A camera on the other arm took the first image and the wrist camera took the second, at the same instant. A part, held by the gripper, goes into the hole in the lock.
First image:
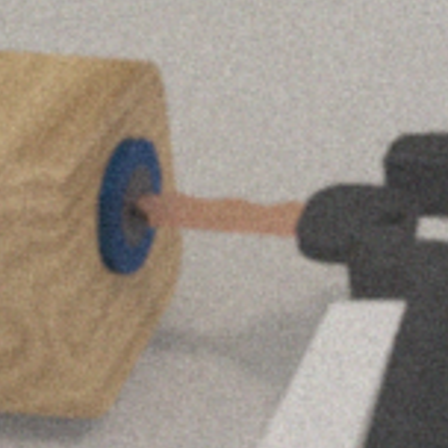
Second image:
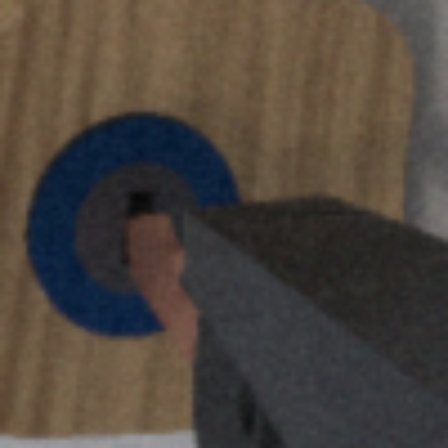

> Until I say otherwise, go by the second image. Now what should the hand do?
It's lined up and straight, so push it straight in.
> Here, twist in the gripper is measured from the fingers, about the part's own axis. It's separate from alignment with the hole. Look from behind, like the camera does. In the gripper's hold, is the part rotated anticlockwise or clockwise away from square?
It's rotated clockwise by 6 degrees.
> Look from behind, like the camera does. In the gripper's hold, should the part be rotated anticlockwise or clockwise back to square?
It should be rotated anticlockwise by 6 degrees.
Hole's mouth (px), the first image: (137,206)
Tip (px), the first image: (138,206)
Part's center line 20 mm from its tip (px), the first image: (261,216)
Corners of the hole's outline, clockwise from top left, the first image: (145,186), (146,200), (130,226), (128,211)
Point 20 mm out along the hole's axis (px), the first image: (260,215)
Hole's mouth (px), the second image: (138,228)
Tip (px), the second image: (139,229)
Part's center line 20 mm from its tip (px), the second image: (193,305)
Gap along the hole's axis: 0 mm
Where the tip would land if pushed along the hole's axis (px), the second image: (138,229)
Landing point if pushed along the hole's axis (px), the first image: (137,206)
